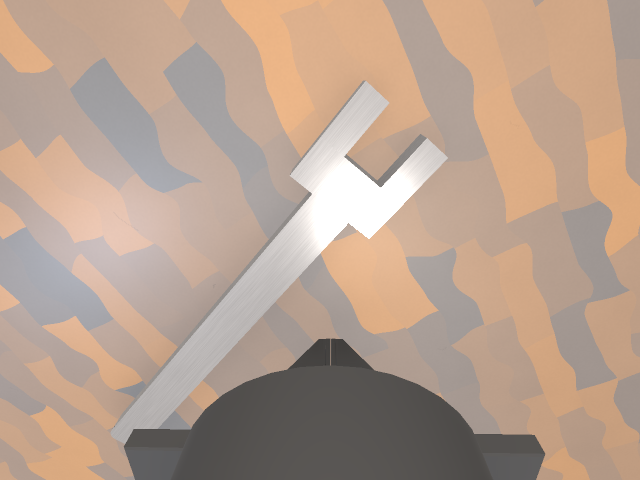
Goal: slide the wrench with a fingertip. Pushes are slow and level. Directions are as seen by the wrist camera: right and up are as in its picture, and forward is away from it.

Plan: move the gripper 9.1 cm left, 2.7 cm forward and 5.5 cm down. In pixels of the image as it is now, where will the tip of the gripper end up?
(130, 444)

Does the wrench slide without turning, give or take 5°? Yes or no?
Yes

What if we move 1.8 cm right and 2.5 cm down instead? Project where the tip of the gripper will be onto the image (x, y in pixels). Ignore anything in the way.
(378, 406)

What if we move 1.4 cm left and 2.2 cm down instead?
(293, 400)
